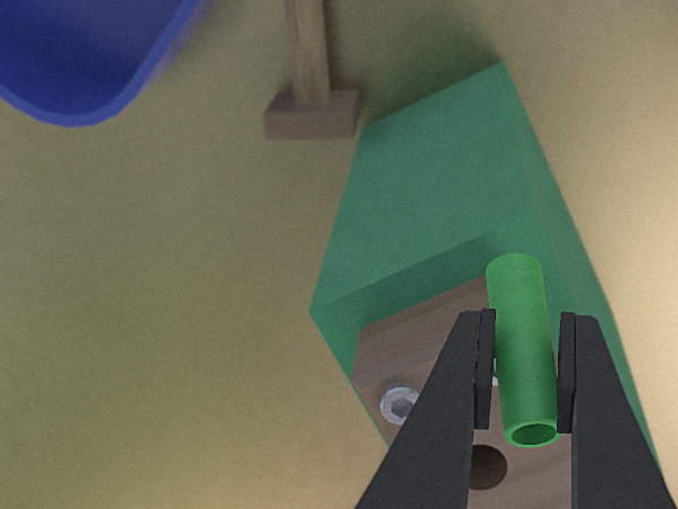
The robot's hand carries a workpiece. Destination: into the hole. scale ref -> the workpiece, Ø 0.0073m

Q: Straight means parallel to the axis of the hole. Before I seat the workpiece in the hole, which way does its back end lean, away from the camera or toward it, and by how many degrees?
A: Away from the camera, by 31 degrees.
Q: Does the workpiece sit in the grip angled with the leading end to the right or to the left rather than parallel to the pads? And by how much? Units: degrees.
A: Left, 8°
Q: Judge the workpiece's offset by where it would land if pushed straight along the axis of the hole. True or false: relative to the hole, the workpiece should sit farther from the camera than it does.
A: True
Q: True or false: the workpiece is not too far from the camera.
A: True
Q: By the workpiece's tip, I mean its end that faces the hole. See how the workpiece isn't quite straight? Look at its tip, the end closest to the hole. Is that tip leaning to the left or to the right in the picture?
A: Left
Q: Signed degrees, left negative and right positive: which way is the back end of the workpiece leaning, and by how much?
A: +2°
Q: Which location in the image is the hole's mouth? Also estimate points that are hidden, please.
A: [480, 467]
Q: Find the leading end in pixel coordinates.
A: [513, 270]
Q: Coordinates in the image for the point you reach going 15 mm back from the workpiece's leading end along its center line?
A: [525, 368]
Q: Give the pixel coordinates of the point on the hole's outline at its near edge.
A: [478, 444]
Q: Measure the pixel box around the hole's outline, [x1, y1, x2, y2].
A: [452, 444, 507, 490]
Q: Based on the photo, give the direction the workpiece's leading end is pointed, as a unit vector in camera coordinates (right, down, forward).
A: [-0.08, -0.87, 0.49]
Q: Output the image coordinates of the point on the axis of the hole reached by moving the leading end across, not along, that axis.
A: [480, 475]
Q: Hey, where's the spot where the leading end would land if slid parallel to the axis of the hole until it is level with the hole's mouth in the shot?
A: [512, 264]
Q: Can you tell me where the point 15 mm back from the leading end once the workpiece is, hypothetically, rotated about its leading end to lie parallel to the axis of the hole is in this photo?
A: [519, 319]
